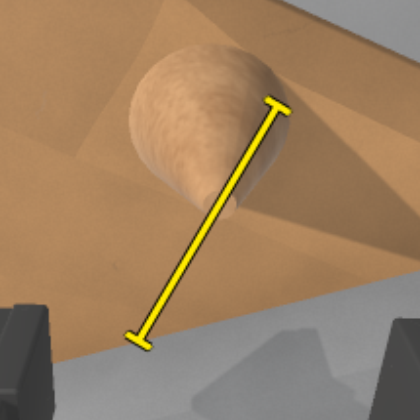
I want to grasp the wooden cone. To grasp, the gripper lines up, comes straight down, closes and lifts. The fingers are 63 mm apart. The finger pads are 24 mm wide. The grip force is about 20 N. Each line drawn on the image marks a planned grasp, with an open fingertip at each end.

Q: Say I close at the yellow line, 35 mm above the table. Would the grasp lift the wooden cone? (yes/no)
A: yes
